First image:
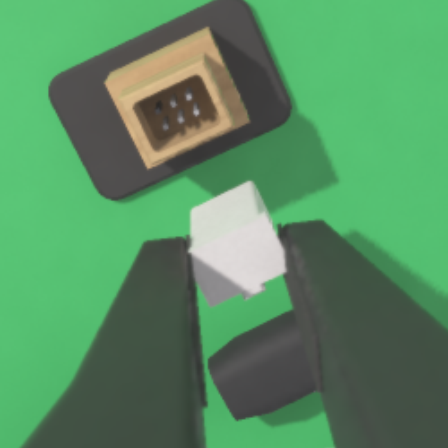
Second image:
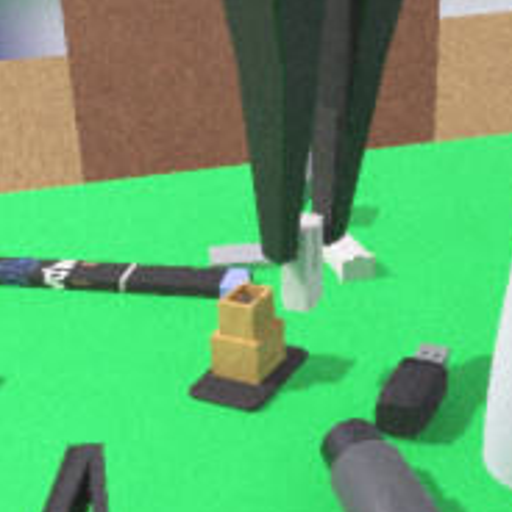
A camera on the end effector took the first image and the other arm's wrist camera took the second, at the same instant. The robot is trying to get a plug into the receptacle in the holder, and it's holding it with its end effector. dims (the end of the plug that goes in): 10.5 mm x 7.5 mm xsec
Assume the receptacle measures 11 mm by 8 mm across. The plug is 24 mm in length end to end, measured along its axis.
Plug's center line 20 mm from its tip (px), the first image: (236, 254)
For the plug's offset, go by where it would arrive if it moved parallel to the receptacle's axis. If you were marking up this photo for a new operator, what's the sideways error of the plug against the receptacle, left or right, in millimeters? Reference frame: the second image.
Right, 16 mm
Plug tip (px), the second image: (303, 303)
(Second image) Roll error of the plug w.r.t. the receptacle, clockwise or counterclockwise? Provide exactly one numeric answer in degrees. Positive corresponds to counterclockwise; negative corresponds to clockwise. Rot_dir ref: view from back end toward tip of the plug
1
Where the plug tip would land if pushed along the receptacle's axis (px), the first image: (231, 216)
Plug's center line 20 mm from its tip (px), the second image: (301, 235)
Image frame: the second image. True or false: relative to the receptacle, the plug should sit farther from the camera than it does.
True
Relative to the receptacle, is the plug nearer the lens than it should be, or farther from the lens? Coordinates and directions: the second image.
Nearer
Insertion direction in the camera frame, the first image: [-0.08, -0.35, 0.93]
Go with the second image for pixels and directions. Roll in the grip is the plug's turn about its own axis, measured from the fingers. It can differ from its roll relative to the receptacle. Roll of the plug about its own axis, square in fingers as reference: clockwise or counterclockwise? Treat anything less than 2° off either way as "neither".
Counterclockwise
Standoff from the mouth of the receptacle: 0 mm
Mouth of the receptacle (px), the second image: (245, 294)
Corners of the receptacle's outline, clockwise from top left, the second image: (223, 299), (242, 283), (267, 288), (249, 304)
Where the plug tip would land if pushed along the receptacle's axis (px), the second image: (303, 303)
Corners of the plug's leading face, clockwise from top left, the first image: (189, 209), (252, 179), (273, 222), (211, 252)
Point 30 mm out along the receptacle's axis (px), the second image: (240, 192)
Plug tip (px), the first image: (231, 216)
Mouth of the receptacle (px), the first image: (177, 113)
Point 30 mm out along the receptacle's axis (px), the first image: (173, 154)
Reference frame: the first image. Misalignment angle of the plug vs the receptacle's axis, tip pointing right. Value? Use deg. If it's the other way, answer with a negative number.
0
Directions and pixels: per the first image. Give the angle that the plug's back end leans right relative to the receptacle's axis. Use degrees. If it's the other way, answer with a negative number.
0
